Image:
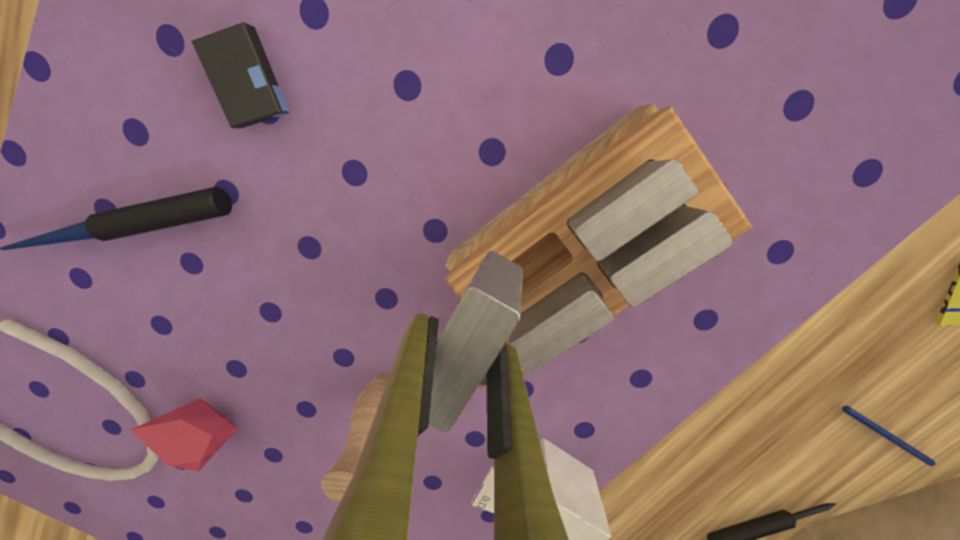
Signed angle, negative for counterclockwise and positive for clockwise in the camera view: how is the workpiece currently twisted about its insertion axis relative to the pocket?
-22.5°
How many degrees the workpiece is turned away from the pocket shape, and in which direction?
22.5° counterclockwise
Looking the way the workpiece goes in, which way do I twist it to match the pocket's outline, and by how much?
Clockwise, 22.5°
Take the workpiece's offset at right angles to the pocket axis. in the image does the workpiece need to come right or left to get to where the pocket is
right
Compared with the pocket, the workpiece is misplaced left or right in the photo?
Left
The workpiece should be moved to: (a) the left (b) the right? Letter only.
b
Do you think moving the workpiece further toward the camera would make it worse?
No
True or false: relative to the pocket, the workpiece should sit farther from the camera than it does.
False
